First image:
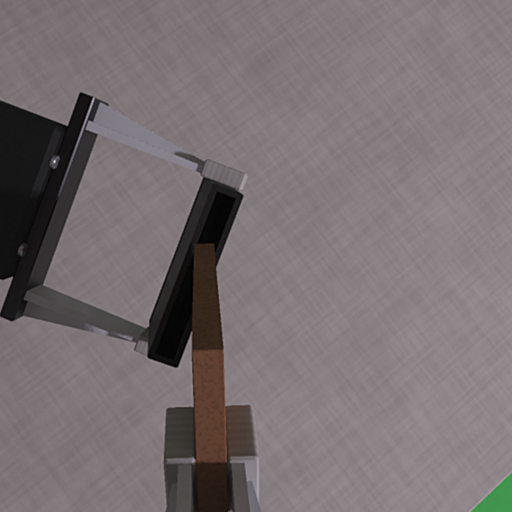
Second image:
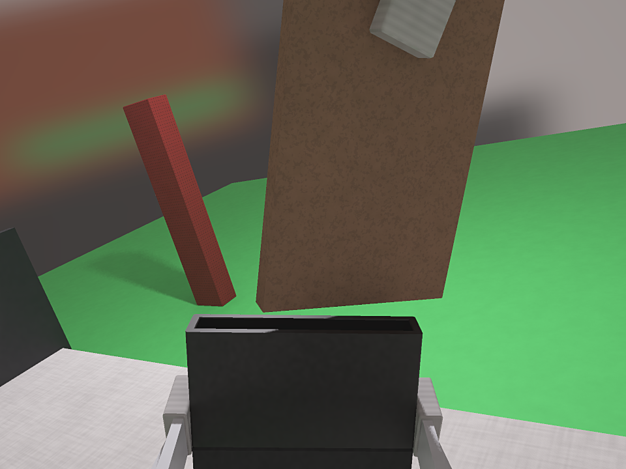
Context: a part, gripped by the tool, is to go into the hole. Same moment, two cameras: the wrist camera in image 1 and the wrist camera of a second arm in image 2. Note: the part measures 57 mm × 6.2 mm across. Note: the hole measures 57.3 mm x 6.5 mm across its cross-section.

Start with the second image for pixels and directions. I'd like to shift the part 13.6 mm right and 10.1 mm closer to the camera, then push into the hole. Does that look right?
Not yet. That move goes the wrong way. Tilt the part's rear end 6° left, pivoting on its leading end. Turn it 23° clockwise, as seen from its rear end. Move the part 13.6 mm left and 10.1 mm closer to the camera. Then push it straight in.

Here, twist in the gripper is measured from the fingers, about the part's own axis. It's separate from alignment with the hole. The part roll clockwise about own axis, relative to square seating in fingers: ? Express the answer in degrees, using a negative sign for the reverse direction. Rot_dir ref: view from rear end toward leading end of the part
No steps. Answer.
0
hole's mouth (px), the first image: (195, 276)
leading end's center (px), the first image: (206, 328)
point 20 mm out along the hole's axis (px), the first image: (198, 290)
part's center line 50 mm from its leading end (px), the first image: (209, 401)
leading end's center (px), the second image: (354, 300)
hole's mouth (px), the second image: (304, 323)
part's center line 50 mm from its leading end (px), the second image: (382, 122)
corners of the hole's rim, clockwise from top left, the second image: (200, 317), (408, 319), (413, 330), (194, 328)
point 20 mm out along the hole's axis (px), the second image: (305, 252)
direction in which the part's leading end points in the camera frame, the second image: [-0.12, 0.95, 0.29]
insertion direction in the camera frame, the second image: [-0.02, 0.96, 0.27]
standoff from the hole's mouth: 2.9 mm
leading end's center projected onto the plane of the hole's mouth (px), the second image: (354, 309)
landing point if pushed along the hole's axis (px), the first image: (206, 326)

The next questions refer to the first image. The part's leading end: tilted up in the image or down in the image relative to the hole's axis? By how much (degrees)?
up, 5°

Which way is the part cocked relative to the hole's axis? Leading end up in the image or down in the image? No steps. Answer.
up

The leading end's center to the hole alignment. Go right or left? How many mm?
left, 3.7 mm

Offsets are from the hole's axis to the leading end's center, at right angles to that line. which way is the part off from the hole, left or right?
right
